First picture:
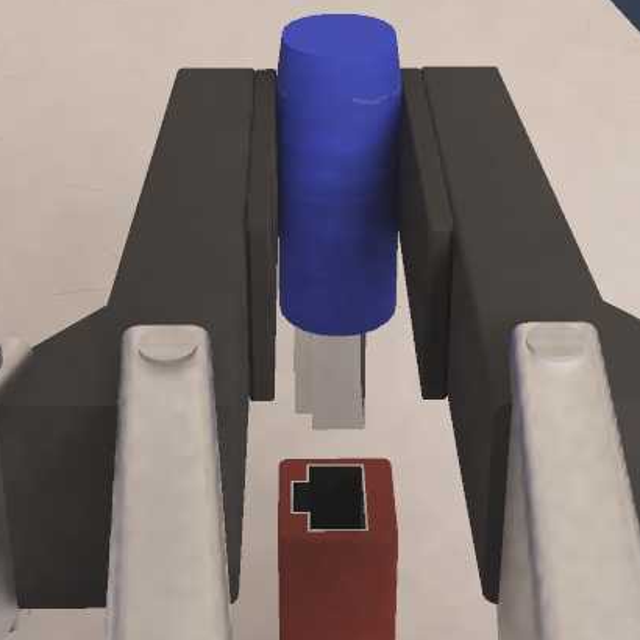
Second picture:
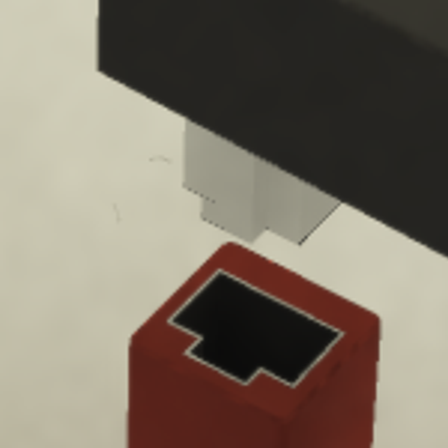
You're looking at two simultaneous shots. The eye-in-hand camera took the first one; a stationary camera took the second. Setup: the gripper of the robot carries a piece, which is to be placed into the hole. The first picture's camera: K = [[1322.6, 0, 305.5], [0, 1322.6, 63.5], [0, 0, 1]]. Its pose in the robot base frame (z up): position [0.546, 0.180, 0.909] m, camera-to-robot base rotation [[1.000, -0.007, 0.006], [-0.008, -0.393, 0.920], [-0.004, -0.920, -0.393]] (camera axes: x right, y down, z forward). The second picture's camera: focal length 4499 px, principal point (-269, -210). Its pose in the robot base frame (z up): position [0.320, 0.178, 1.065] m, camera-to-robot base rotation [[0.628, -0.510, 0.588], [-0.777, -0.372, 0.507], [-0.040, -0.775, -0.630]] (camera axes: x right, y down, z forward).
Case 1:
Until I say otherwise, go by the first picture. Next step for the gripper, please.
It's lined up and straight, so guide it straight in.
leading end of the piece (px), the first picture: (337, 402)
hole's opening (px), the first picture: (336, 496)
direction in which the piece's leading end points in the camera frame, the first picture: [0.00, 0.92, 0.39]
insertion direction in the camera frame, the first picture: [0.00, 0.92, 0.39]
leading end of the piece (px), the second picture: (262, 196)
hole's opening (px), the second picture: (255, 327)
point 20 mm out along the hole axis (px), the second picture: (263, 159)
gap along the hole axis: 15.7 mm
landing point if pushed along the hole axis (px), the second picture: (256, 328)
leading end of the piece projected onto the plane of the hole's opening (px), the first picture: (336, 497)
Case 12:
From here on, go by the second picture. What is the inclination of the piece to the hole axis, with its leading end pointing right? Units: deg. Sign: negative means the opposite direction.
0
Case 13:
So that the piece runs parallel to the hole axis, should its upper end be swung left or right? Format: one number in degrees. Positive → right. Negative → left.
0
